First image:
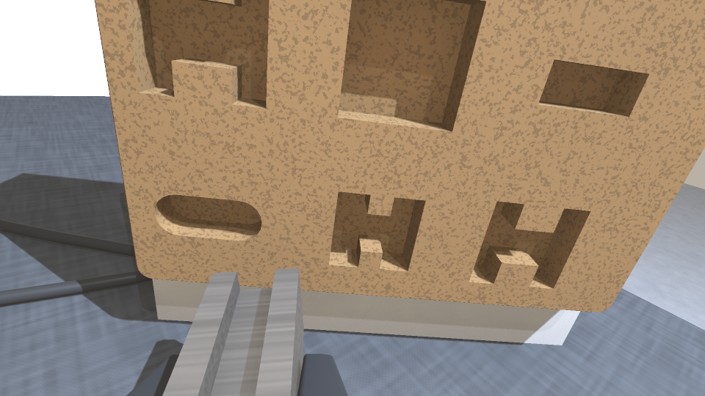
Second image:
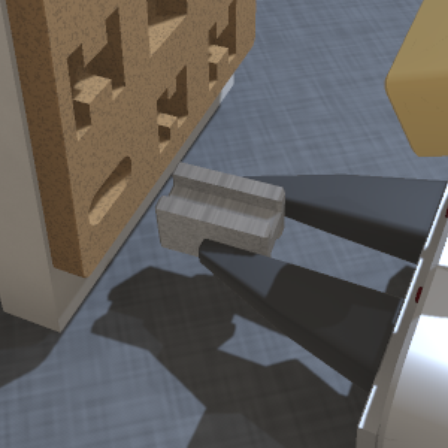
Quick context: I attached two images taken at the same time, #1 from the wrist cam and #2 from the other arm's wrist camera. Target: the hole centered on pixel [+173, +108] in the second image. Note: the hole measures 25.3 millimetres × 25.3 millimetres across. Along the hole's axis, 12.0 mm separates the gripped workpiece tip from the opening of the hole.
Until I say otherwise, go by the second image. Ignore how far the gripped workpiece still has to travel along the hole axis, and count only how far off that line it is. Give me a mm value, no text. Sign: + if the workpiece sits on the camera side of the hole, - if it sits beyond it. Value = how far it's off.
9.9

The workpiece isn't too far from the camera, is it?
No, it isn't.

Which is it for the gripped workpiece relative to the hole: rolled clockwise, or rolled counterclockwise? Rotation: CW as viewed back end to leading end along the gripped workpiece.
Counterclockwise

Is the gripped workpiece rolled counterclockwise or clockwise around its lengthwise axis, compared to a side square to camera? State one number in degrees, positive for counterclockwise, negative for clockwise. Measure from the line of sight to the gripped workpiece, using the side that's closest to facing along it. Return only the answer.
-35

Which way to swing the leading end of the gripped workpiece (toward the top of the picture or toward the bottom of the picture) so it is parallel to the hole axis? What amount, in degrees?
2° up

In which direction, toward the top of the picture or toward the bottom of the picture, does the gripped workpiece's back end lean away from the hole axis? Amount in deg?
2° up

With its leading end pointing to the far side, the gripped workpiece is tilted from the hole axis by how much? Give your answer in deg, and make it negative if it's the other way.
-3

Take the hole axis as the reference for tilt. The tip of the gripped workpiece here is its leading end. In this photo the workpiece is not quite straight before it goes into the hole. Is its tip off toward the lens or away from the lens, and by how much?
Toward the lens, 3°

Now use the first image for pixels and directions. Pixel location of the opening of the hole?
[375, 234]

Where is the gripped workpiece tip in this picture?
[261, 299]

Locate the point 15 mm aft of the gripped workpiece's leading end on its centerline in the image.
[253, 343]

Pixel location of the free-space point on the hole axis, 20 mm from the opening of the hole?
[383, 276]

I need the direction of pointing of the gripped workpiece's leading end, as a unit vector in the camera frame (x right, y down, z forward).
[-0.10, -0.44, 0.89]

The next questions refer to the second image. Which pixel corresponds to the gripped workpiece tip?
[167, 203]

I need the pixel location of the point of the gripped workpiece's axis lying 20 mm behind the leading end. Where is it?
[220, 217]

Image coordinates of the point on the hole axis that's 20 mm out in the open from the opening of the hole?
[221, 121]

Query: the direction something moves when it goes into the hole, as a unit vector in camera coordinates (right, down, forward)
[-0.92, -0.23, 0.32]

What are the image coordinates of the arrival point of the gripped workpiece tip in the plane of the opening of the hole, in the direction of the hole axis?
[138, 194]

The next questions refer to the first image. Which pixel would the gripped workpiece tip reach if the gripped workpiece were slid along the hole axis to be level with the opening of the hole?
[269, 272]

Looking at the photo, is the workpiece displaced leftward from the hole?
Yes

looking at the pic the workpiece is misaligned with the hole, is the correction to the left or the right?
to the right
